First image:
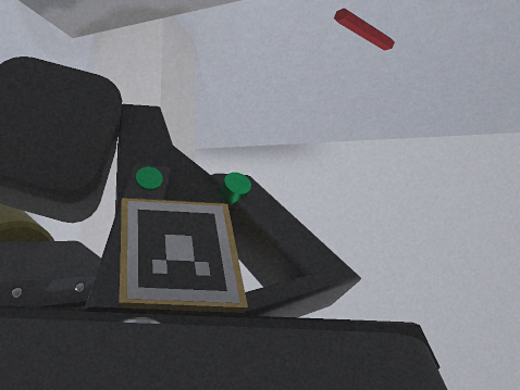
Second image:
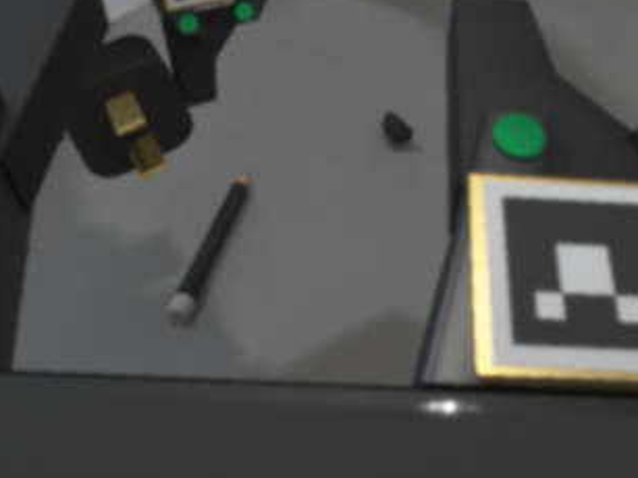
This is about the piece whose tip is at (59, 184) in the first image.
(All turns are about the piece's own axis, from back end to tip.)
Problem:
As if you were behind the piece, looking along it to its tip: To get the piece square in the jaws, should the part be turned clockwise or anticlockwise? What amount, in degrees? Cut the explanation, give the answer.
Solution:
anticlockwise, 13 degrees
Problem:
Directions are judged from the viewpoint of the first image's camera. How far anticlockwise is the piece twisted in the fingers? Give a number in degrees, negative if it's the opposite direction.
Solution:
-13
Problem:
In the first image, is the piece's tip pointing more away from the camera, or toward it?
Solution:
away
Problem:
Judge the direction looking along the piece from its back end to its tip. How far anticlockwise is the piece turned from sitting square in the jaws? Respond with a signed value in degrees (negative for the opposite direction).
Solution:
-13
